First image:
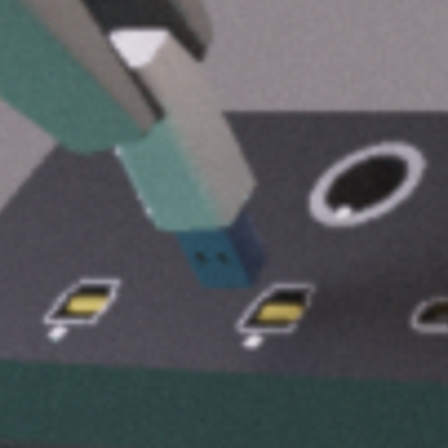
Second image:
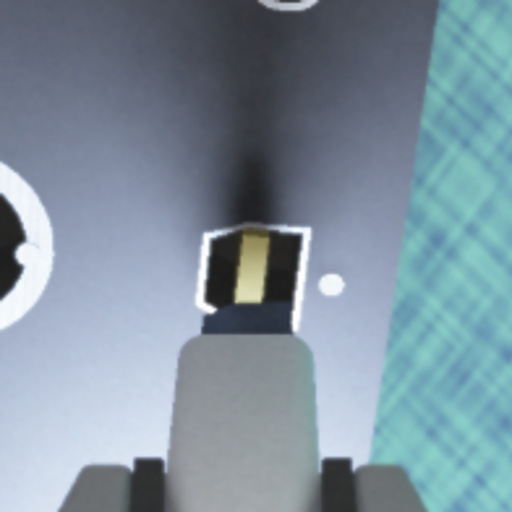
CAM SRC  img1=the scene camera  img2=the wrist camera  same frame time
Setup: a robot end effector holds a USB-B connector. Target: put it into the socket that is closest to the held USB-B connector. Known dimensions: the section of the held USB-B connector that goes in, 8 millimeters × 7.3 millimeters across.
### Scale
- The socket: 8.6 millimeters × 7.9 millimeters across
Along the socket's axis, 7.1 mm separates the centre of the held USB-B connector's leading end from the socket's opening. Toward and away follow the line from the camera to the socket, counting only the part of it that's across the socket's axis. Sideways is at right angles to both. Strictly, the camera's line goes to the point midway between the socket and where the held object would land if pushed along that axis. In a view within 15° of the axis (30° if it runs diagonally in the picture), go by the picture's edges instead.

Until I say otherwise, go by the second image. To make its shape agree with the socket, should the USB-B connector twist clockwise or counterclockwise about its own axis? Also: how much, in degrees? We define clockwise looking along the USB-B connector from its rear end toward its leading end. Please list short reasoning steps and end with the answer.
Across its leading end, its midline runs from [203, 345] to [291, 346]
Matched to the socket, that would run from [203, 341] to [291, 350]
So it's rolled about 6° counterclockwise
So: Clockwise, 6°
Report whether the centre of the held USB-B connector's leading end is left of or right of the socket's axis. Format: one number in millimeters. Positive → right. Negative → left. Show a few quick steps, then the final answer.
Leading end at [247, 346], socket at [252, 275]
Gap along the axis ≈ 7.1 mm
Pushed straight in, it lands at [247, 310]
Its miss has a component of 5.0 px left
Scale that way ≈ 11.75 px/mm
Offset = 5.0 / 11.75 = 0.4 mm
So: -0.4
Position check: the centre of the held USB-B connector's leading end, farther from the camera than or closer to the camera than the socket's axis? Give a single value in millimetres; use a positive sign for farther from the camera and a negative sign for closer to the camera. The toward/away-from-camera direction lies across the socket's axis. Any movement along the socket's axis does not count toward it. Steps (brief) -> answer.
The second image: leading end at [247, 346], socket at [252, 275]
The first image: leading end at [239, 270], socket at [279, 308]
Let g be the gap along the axis, d the offset away from the second image's camera, and s the offset to the right in the second image
s ≈ -0.4 mm
In the second image it looks 5.8 mm out along the axis: 0.4 g + 0.92 d = 5.8
In the first image it looks 7.3 mm out along the axis: 0.83 g + 0.38 d - 0.41 s = 7.3
Solving: g = 7.1 mm, d = 3.2 mm
So: +3.2
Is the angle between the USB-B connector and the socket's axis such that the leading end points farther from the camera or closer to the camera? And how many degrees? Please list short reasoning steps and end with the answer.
If it were straight, the USB-B connector would be seen about 26° from end-on
It's seen about 22° from end-on
Its rear end leans 26 - 22 = 4° closer to the camera, so its leading end points farther from the camera
So: Farther, 4°
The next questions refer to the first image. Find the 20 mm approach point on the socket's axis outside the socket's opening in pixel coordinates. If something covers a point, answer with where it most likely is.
[217, 202]
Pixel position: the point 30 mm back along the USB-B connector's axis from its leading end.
[155, 104]
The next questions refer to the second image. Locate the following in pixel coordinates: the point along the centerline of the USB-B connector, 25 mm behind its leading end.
[244, 482]
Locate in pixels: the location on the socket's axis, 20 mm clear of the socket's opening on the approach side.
[253, 381]
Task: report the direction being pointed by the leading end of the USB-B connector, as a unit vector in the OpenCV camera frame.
[0.01, -0.35, 0.94]
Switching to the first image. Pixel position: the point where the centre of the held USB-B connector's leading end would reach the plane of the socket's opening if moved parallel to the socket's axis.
[260, 307]
